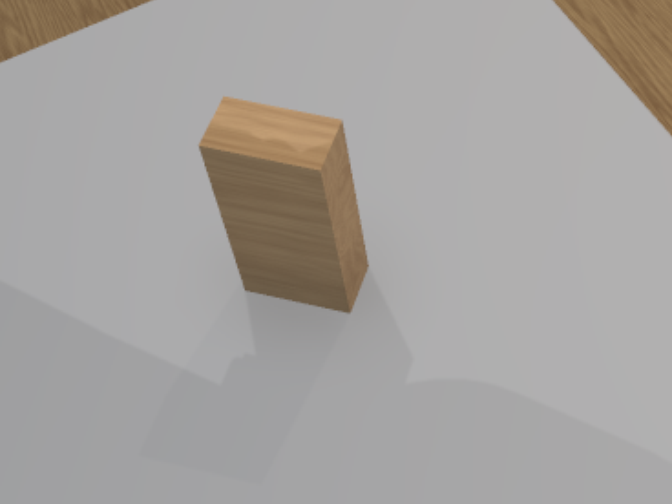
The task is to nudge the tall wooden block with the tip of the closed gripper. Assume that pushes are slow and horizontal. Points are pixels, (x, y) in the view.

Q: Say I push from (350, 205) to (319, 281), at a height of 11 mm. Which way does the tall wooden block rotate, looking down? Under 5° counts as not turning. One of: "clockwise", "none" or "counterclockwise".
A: clockwise
